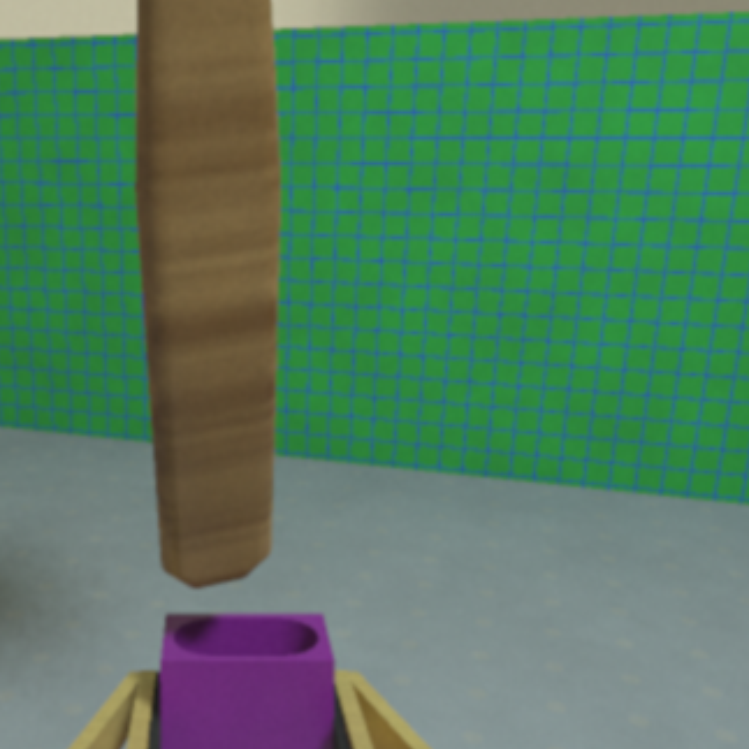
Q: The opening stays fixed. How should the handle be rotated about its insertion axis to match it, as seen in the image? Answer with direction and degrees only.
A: clockwise 16 degrees
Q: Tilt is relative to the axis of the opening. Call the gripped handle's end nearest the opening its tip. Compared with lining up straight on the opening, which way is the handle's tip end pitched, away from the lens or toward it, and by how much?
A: Away from the lens, 21°
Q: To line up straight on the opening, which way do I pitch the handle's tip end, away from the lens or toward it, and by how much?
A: Toward the lens, 21°
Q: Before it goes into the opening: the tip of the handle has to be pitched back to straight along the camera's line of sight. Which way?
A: Toward the lens
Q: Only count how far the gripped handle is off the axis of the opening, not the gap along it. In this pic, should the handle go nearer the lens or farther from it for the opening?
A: Farther
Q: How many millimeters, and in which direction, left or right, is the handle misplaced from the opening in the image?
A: 4.3 mm, left
